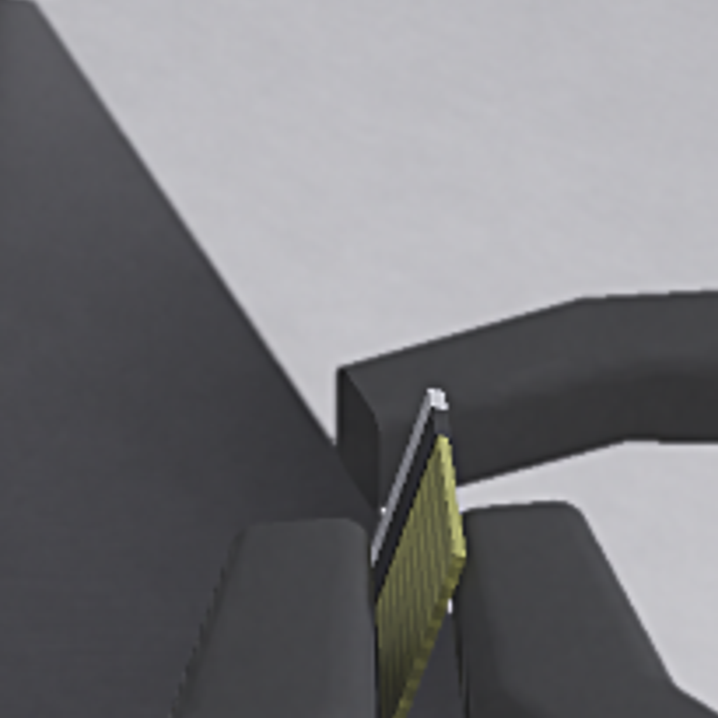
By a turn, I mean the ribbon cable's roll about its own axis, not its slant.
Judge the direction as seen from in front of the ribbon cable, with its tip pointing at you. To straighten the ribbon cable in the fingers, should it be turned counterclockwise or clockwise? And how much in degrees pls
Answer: 23 degrees clockwise
